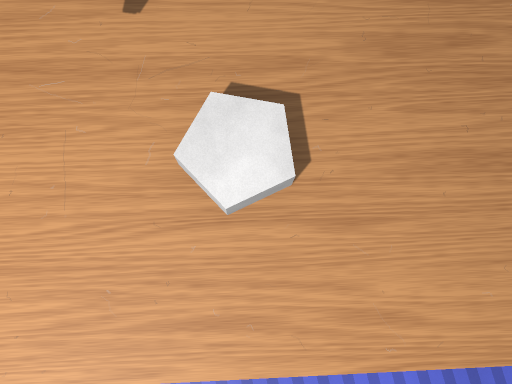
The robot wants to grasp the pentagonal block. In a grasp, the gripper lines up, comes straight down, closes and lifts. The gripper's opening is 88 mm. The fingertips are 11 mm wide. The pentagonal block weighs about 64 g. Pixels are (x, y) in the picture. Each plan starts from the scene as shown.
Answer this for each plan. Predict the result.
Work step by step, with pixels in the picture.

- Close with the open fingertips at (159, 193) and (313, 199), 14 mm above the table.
Way in: clear.
The fingers overlap it by 8 mm from their tips.
They meet a corner or a slope.
That's too steep for friction to hold.
Answer: It slips out as the fingers close.

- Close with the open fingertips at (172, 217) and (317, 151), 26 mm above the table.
Way in: clear.
Between the pads: nothing. They close 3 mm short of it.
Answer: The fingers miss it, and close on air.

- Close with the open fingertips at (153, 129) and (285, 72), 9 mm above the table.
Way in: clear.
The fingers overlap it by 13 mm from their tips.
They meet a corner or a slope.
That's too steep for friction to hold.
Answer: It slips out as the fingers close.

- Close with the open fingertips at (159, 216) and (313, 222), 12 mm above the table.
Way in: clear.
The fingers overlap it by 11 mm from their tips.
They meet a corner or a slope.
That's too steep for friction to hold.
Answer: It slips out as the fingers close.

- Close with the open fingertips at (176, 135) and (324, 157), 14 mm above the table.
Way in: clear.
The fingers overlap it by 8 mm from their tips.
Width at the pads: 63 mm
Once gripped, the pads press on it about 20° from head-on.
Weight: about 64 g
Center of mass: (238, 151), 4 mm horizontally from the middle of where it's gripped
The pads can hold that.
Answer: It's held firmly, and lifts cleanly.

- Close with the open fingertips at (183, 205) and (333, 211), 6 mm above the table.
Way in: clear.
The fingers overlap it by 17 mm from their tips.
They only catch its edge, so the first finger pushes it aside.
Answer: A finger catches its edge, and pushes it aside.
